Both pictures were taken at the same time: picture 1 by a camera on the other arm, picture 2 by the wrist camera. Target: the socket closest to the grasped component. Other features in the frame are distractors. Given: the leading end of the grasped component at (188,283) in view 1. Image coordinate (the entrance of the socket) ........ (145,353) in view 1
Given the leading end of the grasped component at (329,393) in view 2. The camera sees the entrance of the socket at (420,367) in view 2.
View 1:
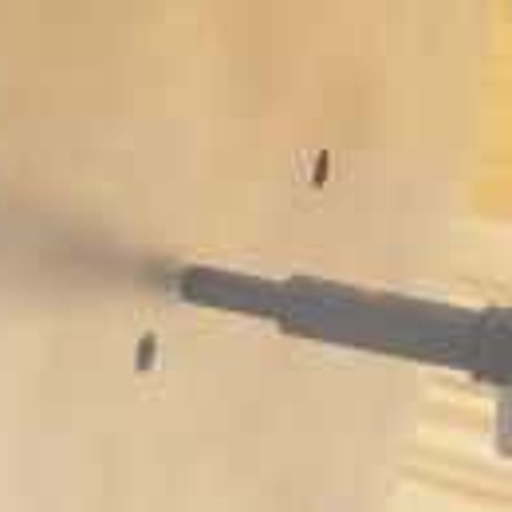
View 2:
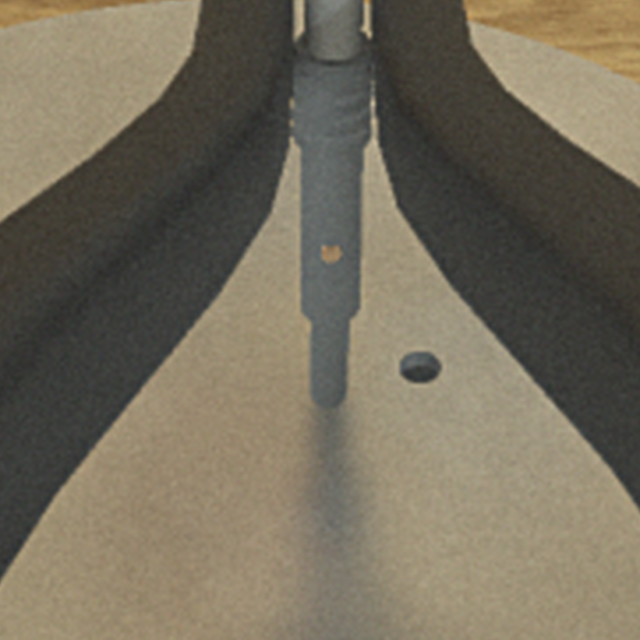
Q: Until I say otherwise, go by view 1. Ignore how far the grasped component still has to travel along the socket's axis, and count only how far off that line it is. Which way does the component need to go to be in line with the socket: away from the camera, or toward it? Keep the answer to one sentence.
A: It needs to go toward the camera.

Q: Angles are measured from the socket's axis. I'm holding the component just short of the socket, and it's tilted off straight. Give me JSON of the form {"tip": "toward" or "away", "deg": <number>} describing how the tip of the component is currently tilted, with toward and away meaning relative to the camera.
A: {"tip": "away", "deg": 2}

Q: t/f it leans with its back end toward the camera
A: true
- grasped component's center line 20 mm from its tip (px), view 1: (376,321)
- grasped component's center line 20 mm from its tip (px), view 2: (331,227)
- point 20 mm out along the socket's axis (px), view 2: (419,201)
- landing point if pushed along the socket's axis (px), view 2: (329,394)
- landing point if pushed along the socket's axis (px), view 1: (186,282)
